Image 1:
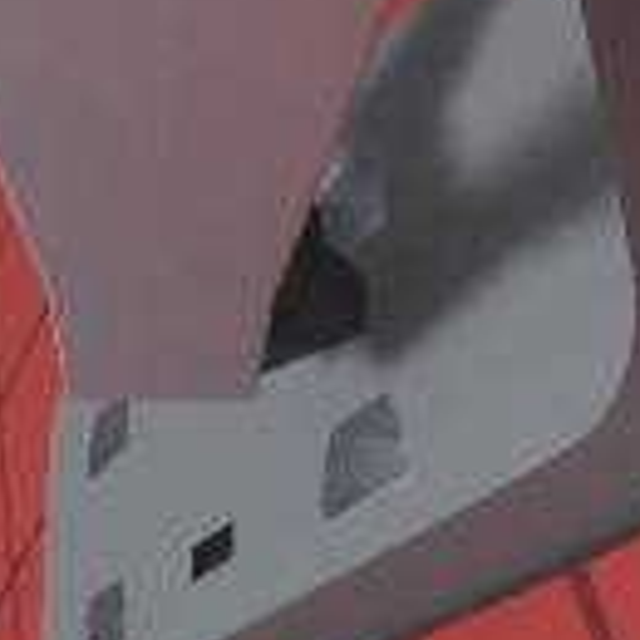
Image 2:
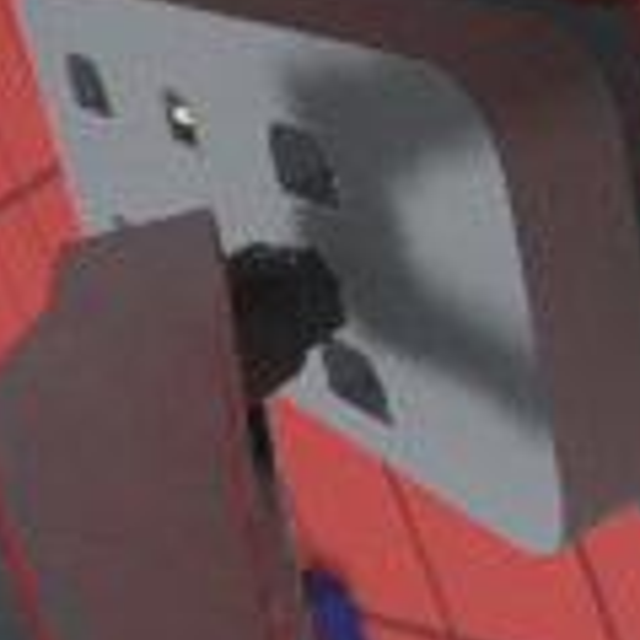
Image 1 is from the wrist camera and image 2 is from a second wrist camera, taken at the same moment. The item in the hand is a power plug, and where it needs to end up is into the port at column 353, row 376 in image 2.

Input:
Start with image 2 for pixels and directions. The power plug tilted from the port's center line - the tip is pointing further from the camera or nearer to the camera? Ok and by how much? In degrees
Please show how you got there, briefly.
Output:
If it were straight, the power plug would be seen about 68° from end-on
It's seen about 49° from end-on
Its tail end leans 68 - 49 = 19° nearer to the camera, so its tip points further from the camera
=> Further, 19°
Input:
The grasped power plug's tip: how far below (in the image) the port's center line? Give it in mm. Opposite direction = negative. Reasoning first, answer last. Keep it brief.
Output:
Tip at (292, 281), port at (353, 376)
Gap along the axis ≈ 5.2 mm
Pushed straight in, it lands at (324, 266)
Its miss has a component of 111.7 px toward the top of the picture
Scale that way ≈ 7.34 px/mm
Offset = 111.7 / 7.34 = 15.2 mm
=> -15.2
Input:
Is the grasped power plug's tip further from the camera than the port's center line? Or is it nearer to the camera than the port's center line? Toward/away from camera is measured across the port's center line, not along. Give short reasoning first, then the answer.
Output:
Image 2: tip at (292, 281), port at (353, 376)
Image 1: tip at (311, 315), port at (360, 455)
Let g be the gap along the axis, d the offset away from image 2's camera, and s the offset downward in image 2
s ≈ -15.2 mm
In image 2 it looks 1.7 mm out along the axis: 0.92 g + 0.38 d + 0.01 s = 1.7
In image 1 it looks -15.0 mm across the axis (down is positive): 0.8 d + 0.6 s = -15.0
Solving: g = 5.0 mm, d = -7.4 mm
=> Nearer
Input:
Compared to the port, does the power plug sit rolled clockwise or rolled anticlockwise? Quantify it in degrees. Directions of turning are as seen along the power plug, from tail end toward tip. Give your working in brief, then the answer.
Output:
Across its tip, its midline runs from (284, 244) to (300, 317)
Matched to the port, that would run from (284, 244) to (299, 317)
So it's rolled about 1° anticlockwise
=> Anticlockwise, 1°
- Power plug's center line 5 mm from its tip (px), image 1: (282, 299)
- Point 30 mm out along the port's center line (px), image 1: (111, 410)
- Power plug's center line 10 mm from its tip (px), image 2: (243, 312)
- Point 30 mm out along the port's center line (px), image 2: (162, 467)
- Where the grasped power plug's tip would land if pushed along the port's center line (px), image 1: (349, 323)
